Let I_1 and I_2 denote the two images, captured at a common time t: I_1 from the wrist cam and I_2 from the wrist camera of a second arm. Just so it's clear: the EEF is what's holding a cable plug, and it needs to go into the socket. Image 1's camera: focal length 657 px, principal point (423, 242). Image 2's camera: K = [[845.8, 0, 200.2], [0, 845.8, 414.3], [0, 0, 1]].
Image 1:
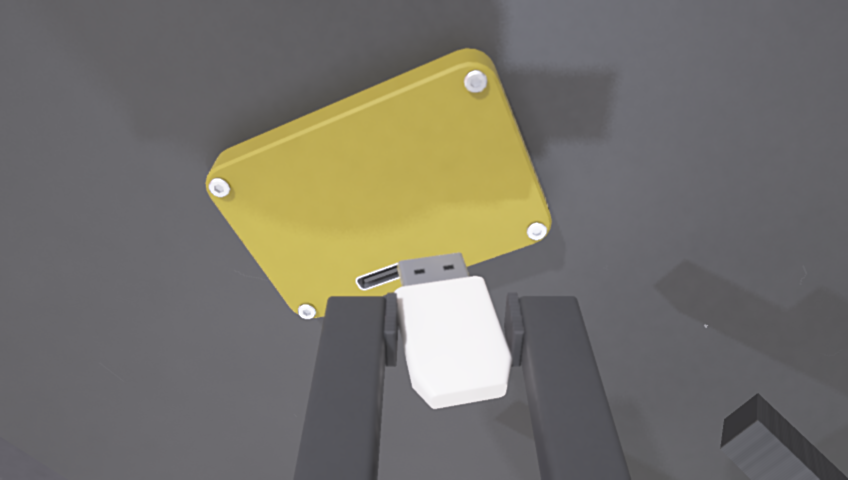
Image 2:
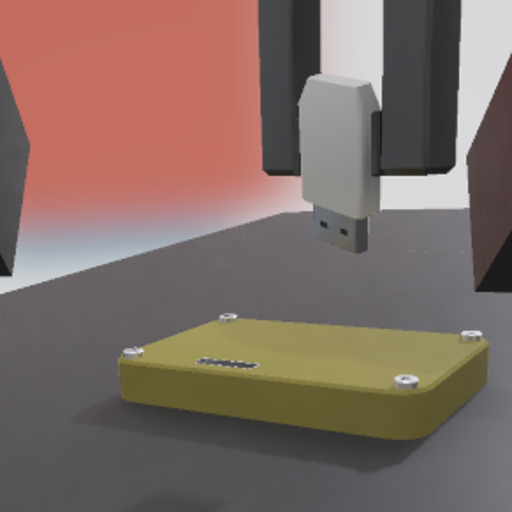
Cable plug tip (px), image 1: (429, 261)
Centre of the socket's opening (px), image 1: (383, 275)
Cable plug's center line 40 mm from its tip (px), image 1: (468, 394)
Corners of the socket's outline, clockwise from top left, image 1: (355, 279), (405, 261), (412, 272), (362, 290)
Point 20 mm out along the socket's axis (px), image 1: (380, 317)
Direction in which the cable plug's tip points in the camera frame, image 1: [-0.21, -0.71, 0.68]
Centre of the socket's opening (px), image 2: (226, 363)
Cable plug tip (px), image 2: (340, 243)
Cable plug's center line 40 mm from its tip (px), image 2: (338, 82)
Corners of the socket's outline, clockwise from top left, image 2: (193, 362), (203, 358), (259, 364), (250, 368)
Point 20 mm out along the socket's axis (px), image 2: (222, 288)
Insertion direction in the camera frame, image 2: [0.05, 0.95, 0.30]
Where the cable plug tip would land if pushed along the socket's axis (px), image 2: (340, 354)
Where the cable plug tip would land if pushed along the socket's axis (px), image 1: (429, 202)
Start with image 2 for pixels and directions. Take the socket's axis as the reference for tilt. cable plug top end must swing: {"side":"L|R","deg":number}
{"side":"R","deg":2}
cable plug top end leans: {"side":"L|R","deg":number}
{"side":"L","deg":2}
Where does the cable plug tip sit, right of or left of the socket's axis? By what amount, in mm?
Right, 30.6 mm
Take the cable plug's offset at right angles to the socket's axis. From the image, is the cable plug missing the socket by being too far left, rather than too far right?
No
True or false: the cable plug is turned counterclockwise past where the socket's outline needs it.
False
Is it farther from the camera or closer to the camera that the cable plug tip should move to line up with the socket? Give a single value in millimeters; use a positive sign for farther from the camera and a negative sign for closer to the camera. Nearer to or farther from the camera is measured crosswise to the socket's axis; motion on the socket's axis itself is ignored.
-5.6
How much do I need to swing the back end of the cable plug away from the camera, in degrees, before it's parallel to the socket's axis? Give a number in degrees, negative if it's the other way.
16
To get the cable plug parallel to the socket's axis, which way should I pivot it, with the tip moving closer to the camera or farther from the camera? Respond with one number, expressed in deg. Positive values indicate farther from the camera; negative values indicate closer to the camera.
-16
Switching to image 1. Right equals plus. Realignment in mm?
-13.1 mm
